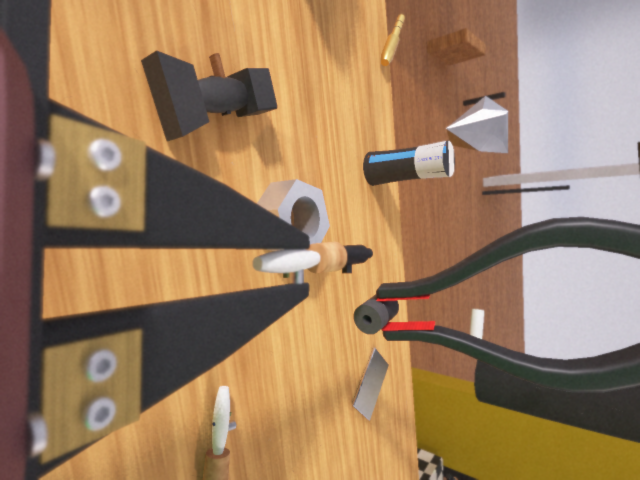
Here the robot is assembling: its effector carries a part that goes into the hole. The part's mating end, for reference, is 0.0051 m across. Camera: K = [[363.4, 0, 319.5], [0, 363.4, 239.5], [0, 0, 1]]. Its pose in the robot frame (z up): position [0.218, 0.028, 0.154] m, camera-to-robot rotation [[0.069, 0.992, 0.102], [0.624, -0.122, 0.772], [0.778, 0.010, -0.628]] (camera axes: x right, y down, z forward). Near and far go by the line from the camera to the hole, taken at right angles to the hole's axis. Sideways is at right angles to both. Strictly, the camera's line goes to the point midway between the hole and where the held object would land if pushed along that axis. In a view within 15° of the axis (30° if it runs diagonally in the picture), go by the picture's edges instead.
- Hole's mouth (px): (367, 319)
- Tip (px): (368, 253)
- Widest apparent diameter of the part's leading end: 11 px
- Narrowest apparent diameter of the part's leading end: 10 px
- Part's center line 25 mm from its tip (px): (341, 255)
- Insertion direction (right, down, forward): [0.56, -0.19, 0.81]
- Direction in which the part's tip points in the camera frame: [0.57, -0.01, 0.82]
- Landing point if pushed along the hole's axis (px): (375, 249)
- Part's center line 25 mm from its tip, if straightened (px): (341, 266)
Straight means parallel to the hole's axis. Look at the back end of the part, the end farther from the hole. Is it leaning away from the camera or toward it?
Toward it
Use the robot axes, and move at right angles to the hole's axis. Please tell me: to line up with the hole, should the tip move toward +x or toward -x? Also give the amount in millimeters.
37.6 mm +x
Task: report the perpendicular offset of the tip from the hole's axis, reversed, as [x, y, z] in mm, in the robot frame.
[37.6, 2.0, -8.7]
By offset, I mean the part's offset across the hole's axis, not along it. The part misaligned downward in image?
No
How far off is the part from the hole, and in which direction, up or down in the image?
26.8 mm up
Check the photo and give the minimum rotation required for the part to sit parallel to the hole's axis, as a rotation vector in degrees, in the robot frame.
[0, 1, 10]
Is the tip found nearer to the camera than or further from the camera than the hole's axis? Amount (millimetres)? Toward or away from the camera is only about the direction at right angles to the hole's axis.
27.8 mm nearer
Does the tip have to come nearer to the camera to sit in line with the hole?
No
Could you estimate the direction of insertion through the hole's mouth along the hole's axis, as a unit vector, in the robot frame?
[-0.07, 0.99, -0.07]
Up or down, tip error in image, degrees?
Down 9°
